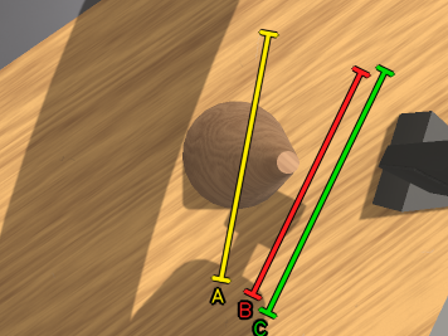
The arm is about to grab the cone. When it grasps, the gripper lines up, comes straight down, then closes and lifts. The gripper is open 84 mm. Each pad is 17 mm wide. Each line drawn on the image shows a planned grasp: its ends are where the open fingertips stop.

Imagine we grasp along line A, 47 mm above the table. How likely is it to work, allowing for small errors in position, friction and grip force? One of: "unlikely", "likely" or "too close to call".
likely
